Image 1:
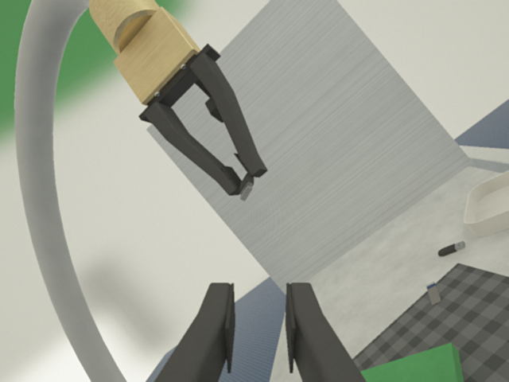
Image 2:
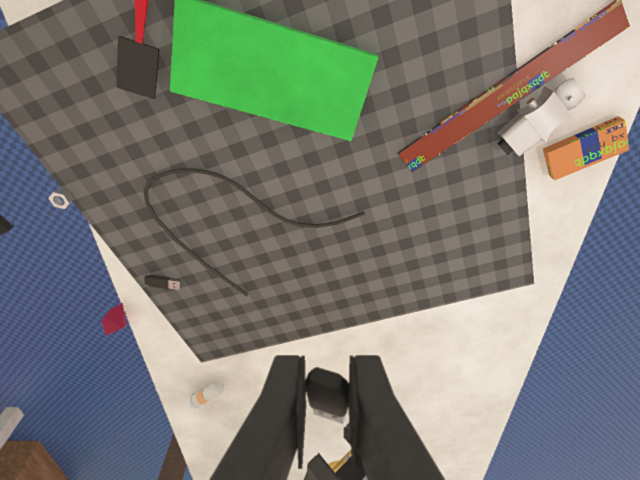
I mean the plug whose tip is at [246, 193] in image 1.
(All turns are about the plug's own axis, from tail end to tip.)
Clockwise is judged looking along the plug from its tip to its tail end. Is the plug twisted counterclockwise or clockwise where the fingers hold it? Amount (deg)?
18.0 degrees counterclockwise

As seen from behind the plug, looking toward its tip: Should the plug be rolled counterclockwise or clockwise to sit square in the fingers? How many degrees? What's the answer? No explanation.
18.0 degrees counterclockwise

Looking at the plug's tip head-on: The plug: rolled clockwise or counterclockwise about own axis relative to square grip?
counterclockwise
